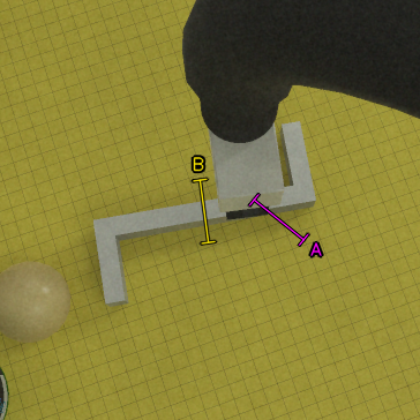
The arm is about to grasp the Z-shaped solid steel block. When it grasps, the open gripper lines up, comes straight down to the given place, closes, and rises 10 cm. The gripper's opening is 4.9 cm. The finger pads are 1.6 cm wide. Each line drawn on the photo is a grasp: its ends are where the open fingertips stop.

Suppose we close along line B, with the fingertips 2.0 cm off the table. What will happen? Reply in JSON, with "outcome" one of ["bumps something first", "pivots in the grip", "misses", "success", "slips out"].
{"outcome": "success"}
